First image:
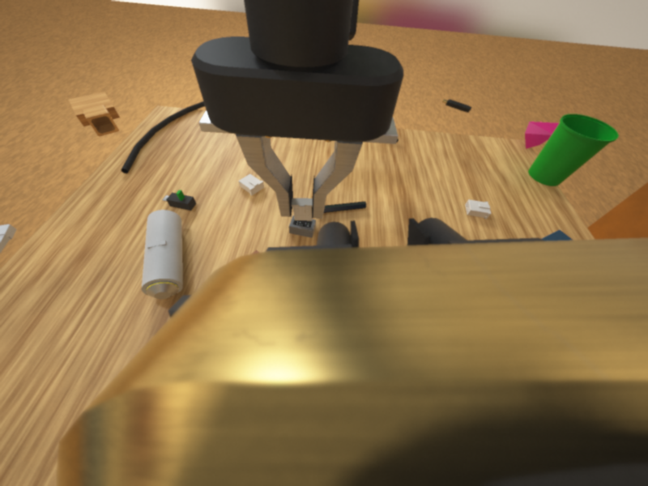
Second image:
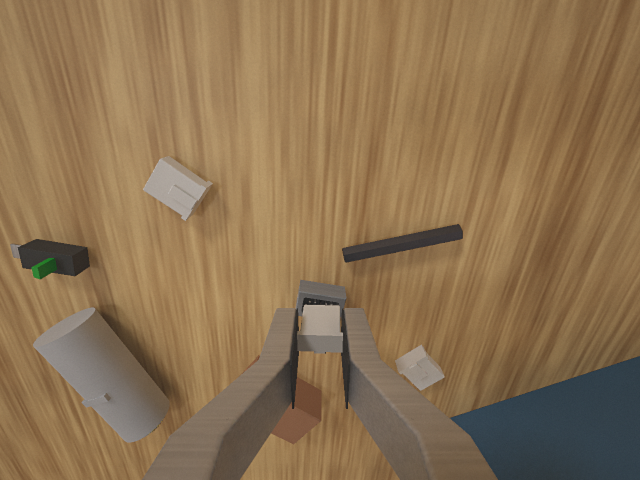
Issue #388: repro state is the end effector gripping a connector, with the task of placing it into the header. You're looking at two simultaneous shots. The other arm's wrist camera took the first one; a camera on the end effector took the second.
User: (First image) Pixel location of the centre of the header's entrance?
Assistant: (302, 222)

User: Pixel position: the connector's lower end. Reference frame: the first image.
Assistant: (303, 217)

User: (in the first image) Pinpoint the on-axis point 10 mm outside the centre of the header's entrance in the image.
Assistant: (302, 215)

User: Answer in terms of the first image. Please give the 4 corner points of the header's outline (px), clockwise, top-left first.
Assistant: (295, 217), (312, 221), (310, 228), (292, 224)

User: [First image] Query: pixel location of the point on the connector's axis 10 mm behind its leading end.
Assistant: (302, 209)

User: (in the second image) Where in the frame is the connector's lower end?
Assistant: (321, 311)

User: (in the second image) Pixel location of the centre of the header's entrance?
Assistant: (320, 307)

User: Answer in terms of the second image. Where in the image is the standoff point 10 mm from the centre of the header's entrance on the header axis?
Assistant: (320, 321)

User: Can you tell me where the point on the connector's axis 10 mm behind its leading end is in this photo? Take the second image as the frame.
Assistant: (320, 327)

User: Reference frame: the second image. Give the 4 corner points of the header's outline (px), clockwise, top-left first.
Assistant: (303, 297), (339, 302), (335, 317), (300, 312)

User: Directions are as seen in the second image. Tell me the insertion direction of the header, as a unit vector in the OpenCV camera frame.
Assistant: [0.00, -0.40, 0.92]

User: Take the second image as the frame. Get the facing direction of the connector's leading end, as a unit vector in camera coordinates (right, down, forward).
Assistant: [0.04, -0.40, 0.92]

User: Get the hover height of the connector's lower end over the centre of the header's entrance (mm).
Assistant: 5.3

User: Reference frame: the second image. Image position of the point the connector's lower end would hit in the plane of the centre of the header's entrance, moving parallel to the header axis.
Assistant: (321, 304)

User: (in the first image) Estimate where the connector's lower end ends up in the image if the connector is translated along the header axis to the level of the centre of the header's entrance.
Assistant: (303, 221)

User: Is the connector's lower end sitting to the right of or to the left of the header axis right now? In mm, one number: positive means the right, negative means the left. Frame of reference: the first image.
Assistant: +0.9

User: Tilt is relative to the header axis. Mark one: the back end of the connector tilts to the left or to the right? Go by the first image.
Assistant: left

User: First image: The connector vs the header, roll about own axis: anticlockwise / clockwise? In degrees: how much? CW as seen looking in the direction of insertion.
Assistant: 10.4° anticlockwise

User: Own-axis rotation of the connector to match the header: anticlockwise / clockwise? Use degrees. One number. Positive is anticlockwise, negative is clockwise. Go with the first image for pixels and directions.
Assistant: -10.4

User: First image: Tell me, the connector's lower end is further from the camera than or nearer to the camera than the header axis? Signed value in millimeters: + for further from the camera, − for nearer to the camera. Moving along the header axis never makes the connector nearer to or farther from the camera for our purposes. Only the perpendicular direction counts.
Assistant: +1.6

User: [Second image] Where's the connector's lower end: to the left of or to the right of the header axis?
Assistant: right
